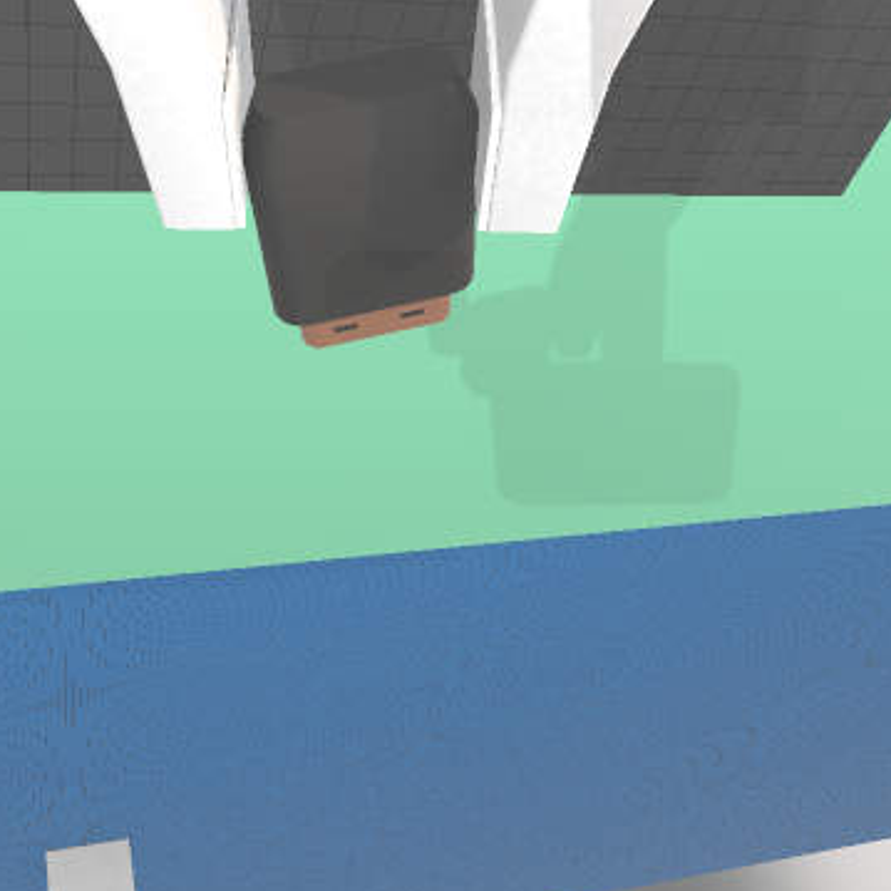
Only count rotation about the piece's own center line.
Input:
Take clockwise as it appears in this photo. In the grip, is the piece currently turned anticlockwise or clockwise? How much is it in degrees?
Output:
13 degrees anticlockwise
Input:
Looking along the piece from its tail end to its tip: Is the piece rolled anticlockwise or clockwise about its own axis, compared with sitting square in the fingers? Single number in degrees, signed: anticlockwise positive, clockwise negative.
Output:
13
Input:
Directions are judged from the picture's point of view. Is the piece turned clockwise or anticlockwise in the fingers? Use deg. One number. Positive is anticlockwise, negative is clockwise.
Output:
13
